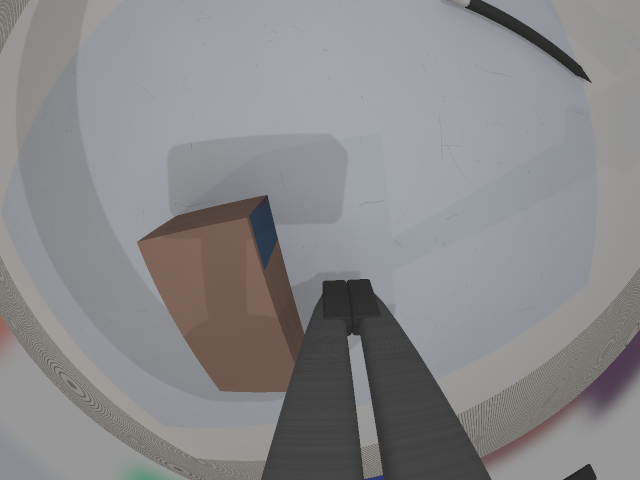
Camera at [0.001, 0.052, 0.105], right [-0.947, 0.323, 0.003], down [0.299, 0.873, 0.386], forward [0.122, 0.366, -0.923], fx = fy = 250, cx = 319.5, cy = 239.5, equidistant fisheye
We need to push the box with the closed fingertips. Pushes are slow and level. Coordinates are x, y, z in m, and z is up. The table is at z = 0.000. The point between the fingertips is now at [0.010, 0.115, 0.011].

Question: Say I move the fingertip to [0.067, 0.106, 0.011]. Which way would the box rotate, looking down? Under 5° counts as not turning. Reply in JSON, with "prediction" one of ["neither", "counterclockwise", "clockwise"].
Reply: {"prediction": "neither"}
